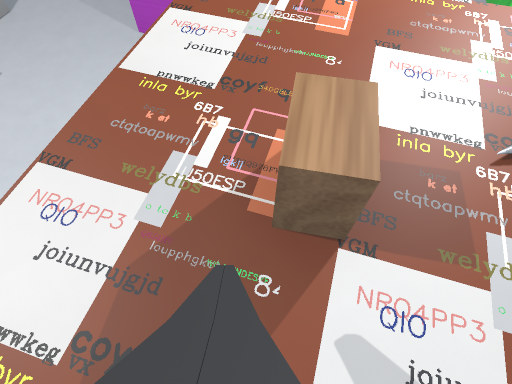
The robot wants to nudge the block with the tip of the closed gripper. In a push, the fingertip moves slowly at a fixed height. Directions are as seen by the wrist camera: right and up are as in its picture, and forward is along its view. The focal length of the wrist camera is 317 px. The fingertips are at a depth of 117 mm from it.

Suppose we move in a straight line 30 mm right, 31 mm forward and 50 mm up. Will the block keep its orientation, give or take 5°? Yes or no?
No

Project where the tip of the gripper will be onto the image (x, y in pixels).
[295, 150]

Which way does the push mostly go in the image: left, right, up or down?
up

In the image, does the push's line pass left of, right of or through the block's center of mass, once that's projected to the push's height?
Left of it
